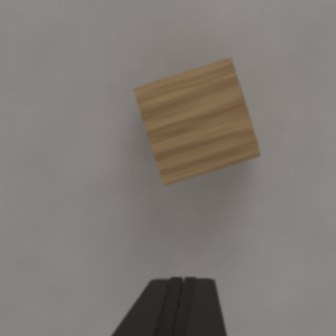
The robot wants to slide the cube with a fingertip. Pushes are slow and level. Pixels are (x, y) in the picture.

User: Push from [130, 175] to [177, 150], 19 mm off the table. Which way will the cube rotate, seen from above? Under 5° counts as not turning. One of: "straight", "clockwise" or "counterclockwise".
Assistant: counterclockwise
